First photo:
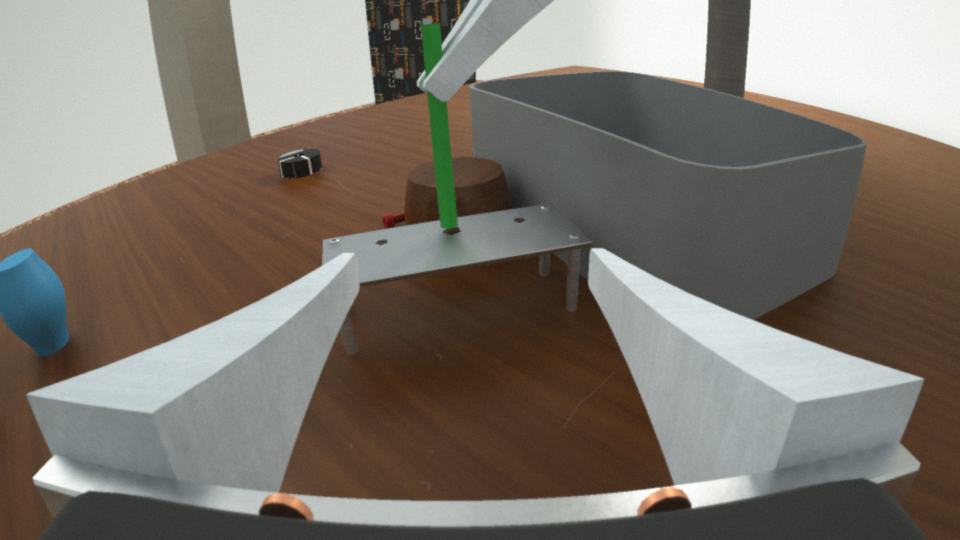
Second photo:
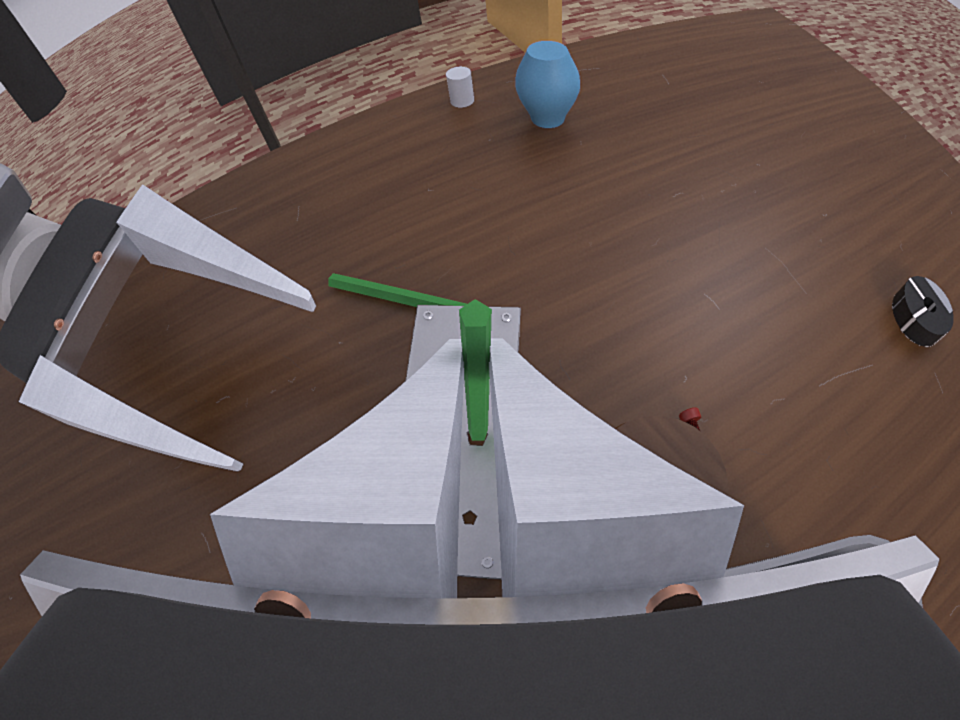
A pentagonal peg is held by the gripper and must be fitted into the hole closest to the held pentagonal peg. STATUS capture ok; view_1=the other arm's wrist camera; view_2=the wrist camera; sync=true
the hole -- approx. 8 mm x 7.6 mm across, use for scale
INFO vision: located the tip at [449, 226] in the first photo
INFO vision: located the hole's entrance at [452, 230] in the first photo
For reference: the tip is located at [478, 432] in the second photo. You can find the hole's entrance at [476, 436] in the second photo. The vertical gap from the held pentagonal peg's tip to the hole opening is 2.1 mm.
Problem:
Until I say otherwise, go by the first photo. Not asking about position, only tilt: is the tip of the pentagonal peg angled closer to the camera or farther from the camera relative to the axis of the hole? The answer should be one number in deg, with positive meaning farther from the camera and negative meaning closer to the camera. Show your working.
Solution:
Tip at [449, 226]
50 mm back along its center line: [438, 108]
If it were straight, that would be at [440, 110]
The difference has a component of 2.1 px farther from the camera
At about 0.49 px/mm, that's 2.1 / 0.49 = 4.3 mm
Its top leans asin(4.3 / 50) = 5° that way, so its tip points closer to the camera
=> -5
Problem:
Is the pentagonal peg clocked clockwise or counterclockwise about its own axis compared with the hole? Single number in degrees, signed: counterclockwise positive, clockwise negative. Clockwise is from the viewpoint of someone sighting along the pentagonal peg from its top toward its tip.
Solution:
+6
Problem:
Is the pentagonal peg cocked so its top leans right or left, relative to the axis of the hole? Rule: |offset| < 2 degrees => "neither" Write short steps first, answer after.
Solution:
Tip at [449, 226]
50 mm back along its center line: [438, 108]
If it were straight, that would be at [440, 110]
The difference has a component of 2.0 px left
At about 2.54 px/mm, that's 2.0 / 2.54 = 0.8 mm
Its top leans asin(0.8 / 50) = 1° that way, so its tip points right
=> neither
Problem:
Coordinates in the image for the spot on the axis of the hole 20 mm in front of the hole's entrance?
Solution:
[448, 186]
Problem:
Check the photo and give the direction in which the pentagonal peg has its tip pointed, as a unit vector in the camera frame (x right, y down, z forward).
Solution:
[0.07, 0.90, 0.42]
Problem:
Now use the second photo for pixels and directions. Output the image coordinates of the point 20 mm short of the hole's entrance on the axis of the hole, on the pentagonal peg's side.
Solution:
[471, 418]
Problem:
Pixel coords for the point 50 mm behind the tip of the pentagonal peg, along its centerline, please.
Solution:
[476, 377]
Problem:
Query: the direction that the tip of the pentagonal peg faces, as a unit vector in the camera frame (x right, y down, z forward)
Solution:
[0.00, 0.43, 0.90]
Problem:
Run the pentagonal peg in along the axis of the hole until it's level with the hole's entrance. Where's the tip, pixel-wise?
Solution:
[478, 434]
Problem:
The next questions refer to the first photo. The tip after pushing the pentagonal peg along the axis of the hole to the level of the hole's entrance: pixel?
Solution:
[449, 230]
